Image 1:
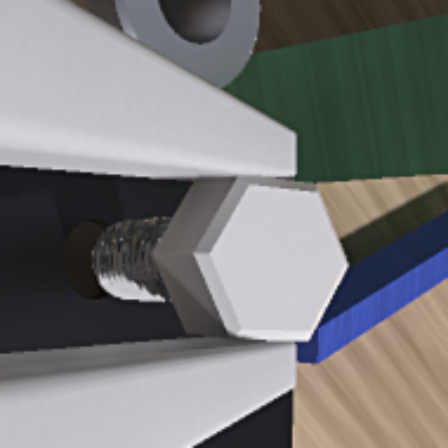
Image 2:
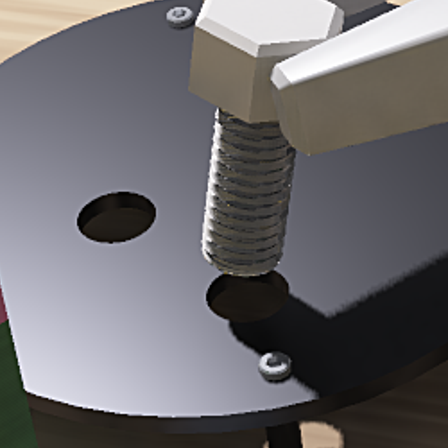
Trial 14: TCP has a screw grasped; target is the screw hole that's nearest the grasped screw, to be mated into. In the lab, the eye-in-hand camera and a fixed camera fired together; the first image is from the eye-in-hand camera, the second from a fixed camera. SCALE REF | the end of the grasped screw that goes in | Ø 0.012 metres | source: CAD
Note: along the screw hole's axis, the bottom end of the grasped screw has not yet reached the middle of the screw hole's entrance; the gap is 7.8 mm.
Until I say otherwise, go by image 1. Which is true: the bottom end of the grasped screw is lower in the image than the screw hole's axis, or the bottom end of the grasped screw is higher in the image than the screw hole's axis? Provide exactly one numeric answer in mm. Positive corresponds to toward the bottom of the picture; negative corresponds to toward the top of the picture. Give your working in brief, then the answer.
Tip at [127, 259], screw hole at [95, 259]
Gap along the axis ≈ 7.8 mm
Pushed straight in, it lands at [96, 259]
Its miss has a component of 0.1 px toward the bottom of the picture
Scale that way ≈ 6.48 px/mm
Offset = 0.1 / 6.48 = 0.0 mm
Answer: 0.0
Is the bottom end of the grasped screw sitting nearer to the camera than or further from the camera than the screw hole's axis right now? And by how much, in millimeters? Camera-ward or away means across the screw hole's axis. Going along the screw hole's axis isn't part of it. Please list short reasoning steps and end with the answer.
Image 1: tip at [127, 259], screw hole at [95, 259]
Image 2: tip at [241, 253], screw hole at [247, 293]
Let g be the gap along the axis, d the offset away from image 1's camera, and s the offset downward in image 1
s ≈ 0.0 mm
In image 1 it looks 4.7 mm out along the axis: 0.6 g + 0.8 d = 4.7
In image 2 it looks 5.8 mm out along the axis: 0.75 g - 0.2 d + 0.63 s = 5.8
Solving: g = 7.8 mm, d = 0.1 mm
Answer: further, 0.1 mm
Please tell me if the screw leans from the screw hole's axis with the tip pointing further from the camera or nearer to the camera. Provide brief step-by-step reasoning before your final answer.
Tip at [127, 259]
30 mm back along its center line: [232, 259]
If it were straight, that would be at [273, 259]
The difference has a component of 37.1 px nearer to the camera
At about 5.59 px/mm, that's 37.1 / 5.59 = 6.6 mm
Its rear end leans asin(6.6 / 30) = 13° that way, so its tip points further from the camera
Answer: further
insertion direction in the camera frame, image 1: [-0.68, 0.00, 0.73]
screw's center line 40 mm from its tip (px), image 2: [271, 14]
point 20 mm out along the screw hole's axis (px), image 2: [233, 188]
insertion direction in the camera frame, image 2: [0.09, 0.79, 0.61]
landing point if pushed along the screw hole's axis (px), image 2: [246, 293]
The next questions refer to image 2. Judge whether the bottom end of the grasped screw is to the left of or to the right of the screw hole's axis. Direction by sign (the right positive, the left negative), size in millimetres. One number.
-0.1
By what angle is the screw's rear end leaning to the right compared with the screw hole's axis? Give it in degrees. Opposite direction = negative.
12
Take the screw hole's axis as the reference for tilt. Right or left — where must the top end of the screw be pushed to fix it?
It must be pushed to the left.
